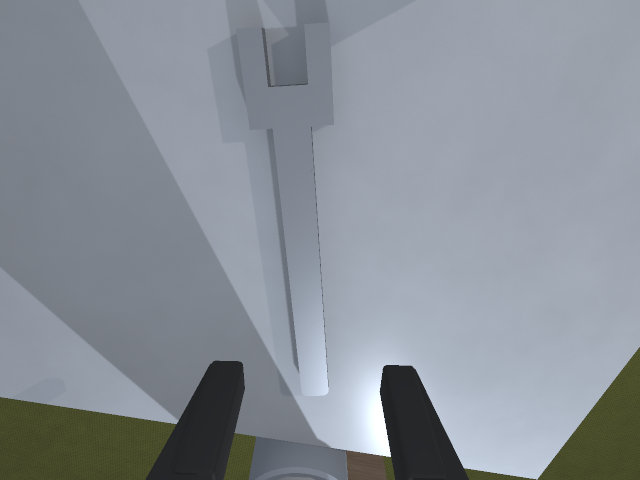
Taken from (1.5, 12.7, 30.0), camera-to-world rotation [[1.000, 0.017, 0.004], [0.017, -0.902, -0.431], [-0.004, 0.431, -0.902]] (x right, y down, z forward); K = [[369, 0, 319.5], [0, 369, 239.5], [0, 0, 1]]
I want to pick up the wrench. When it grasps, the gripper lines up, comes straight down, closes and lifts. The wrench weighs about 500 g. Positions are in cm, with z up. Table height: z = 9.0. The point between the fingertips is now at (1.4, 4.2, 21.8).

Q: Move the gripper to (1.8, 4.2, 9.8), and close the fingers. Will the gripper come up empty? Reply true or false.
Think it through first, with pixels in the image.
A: Open fingertips: (290, 221) and (359, 223)
Their height above the table: 0.8 cm
Way in: a finger hits the wrench at (288, 232).
Answer: true
